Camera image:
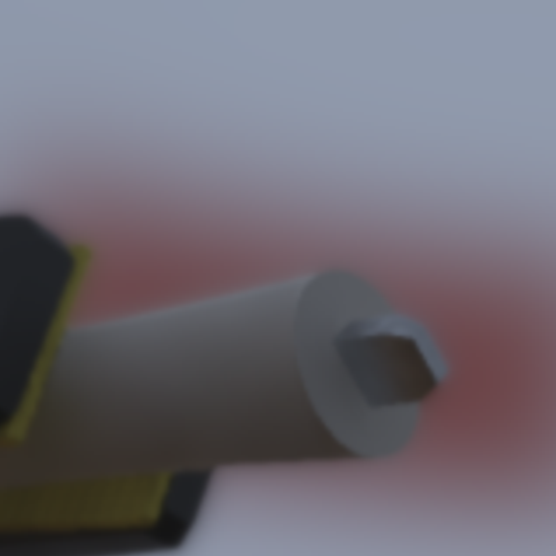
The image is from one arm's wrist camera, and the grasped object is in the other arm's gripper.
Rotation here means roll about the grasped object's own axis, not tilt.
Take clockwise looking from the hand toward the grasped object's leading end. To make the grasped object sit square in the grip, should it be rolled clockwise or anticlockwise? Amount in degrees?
25° clockwise
